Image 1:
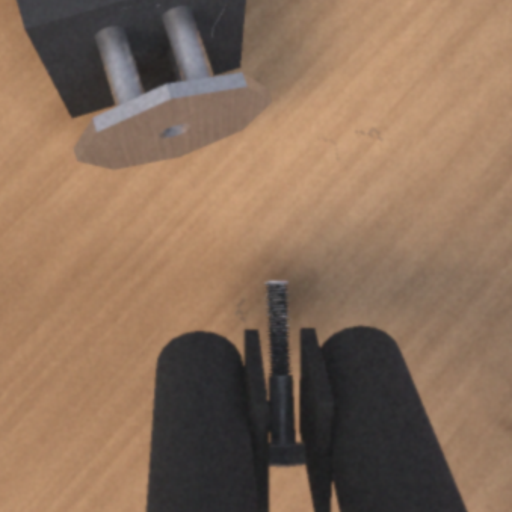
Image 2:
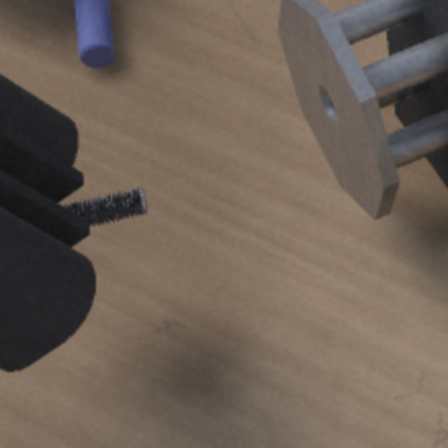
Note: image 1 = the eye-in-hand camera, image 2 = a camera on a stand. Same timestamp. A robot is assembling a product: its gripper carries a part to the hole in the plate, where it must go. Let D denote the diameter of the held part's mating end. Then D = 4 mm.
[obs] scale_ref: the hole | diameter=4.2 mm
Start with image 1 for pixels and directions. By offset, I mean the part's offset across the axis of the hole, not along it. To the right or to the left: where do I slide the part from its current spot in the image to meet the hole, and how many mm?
To the left, 8.0 mm

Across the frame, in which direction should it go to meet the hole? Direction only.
left

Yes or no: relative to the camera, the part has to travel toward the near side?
No

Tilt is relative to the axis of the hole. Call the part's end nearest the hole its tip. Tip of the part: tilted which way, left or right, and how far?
16° to the right

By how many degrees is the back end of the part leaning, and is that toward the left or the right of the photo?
16°, toward the left.

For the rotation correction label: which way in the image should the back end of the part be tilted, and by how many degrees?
Right, 16°

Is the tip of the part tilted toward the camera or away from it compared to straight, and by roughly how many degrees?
Toward the camera, 2°

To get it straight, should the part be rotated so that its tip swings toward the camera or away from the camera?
Away from the camera
